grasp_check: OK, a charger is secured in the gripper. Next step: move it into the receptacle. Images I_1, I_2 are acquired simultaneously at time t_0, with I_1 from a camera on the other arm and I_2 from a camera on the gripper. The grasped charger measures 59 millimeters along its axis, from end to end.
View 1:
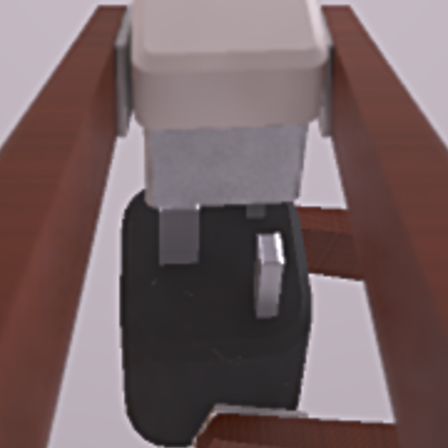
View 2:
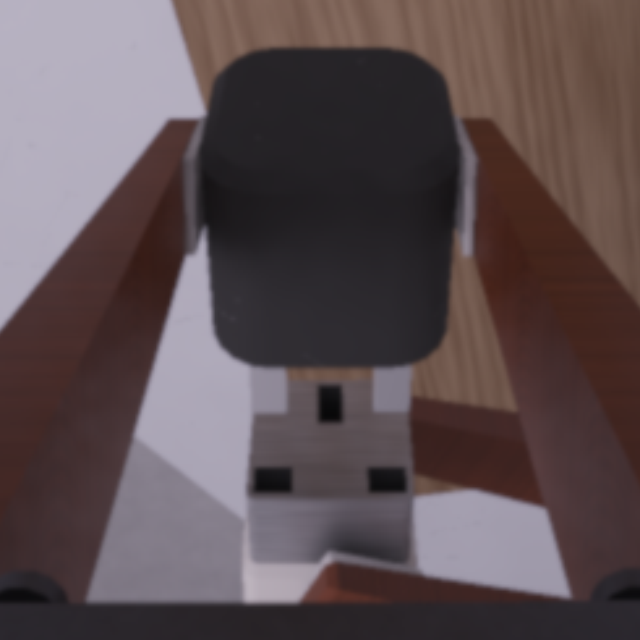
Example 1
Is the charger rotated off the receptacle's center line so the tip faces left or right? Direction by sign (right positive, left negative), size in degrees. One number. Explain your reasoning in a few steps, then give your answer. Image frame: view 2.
Tip at (330, 361)
50 mm back along its center line: (330, 147)
If it were straight, that would be at (330, 147)
The difference has a component of 0.7 px left
At about 5.98 px/mm, that's 0.7 / 5.98 = 0.1 mm
Its back end leans asin(0.1 / 50) = 0° that way
So: 0
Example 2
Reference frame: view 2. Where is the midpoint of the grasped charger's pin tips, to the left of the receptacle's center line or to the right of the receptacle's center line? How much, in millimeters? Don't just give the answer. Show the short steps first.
Tip at (330, 361), receptacle at (330, 435)
Gap along the axis ≈ 21.3 mm
Pushed straight in, it lands at (330, 437)
Its miss has a component of 0.0 px left
Scale that way ≈ 4.97 px/mm
Offset = 0.0 / 4.97 = 0.0 mm
So: 0.0 mm
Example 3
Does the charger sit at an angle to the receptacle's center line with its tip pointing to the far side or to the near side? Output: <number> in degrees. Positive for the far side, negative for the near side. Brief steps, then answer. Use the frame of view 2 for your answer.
If it were straight, the charger would be seen about 41° from end-on
It's seen about 41° from end-on
Its back end leans 41 - 41 = 0°
So: 0
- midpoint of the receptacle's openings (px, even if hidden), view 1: (217, 128)
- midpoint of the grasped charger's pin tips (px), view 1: (216, 199)
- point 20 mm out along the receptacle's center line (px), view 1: (214, 195)
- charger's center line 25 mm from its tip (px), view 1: (213, 271)
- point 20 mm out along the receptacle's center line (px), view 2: (330, 364)
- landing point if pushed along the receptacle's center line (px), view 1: (219, 128)
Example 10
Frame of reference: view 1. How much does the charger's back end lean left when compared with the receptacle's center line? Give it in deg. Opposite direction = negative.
0
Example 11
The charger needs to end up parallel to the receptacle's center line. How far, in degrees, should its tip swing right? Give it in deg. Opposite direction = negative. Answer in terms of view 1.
0
